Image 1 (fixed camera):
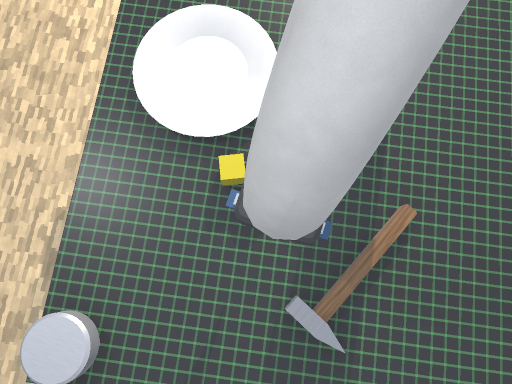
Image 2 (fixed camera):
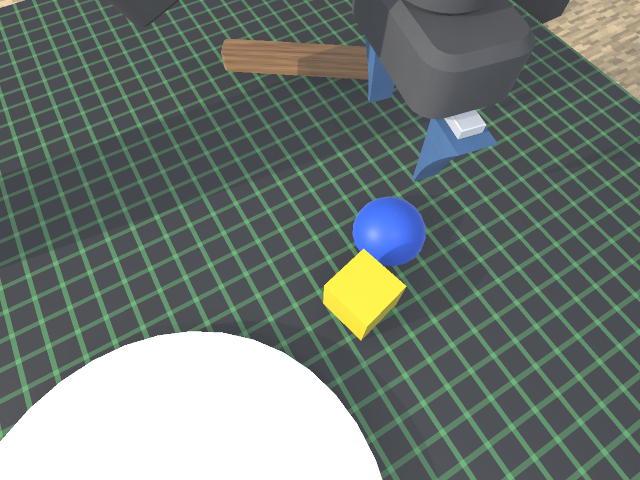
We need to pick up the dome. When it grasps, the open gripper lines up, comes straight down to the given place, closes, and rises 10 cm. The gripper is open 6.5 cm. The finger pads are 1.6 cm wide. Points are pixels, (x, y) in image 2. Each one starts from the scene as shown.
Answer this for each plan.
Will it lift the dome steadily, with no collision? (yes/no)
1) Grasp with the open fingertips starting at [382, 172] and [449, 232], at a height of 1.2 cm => no
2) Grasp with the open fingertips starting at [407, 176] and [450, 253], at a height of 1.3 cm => no
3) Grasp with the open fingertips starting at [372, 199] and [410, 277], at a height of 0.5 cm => yes
